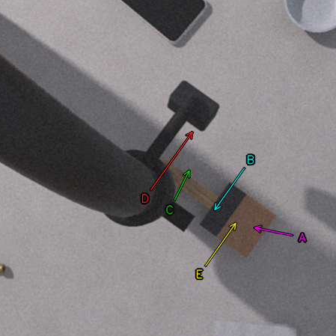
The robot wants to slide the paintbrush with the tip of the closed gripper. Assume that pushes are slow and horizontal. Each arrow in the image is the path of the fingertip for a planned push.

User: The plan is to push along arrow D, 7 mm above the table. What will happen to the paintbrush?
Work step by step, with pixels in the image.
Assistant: The push goes from (150, 189) to (192, 132).
In the image, it goes mostly up.
The center of mass is at (218, 205).
The push's line passes left of the center of mass.
Pushing up, left of the center of mass, turns it clockwise.
Answer: It slides, and turns clockwise by about 35° (seen from above).
